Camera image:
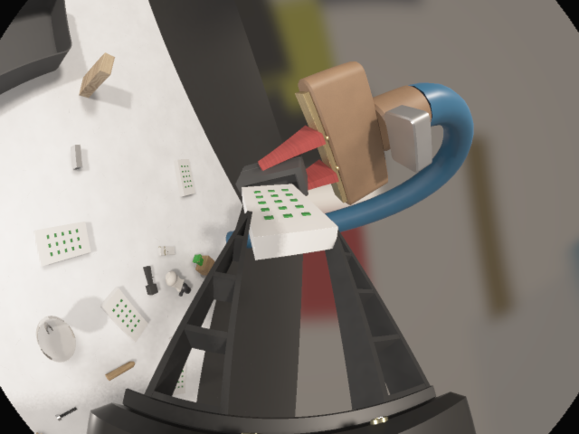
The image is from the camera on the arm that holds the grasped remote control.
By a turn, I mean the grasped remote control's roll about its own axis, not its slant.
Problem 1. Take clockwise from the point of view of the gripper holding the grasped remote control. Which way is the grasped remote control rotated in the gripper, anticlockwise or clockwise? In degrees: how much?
anticlockwise, 13.0 degrees
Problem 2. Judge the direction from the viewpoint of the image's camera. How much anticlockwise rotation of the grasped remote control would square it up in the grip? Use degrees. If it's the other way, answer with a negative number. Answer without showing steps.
-13.0
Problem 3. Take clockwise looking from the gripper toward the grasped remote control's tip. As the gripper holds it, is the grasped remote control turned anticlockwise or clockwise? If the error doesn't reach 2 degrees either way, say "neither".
anticlockwise
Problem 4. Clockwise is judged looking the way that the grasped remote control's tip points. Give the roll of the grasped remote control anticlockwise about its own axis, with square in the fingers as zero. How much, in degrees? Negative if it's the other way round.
+13.0
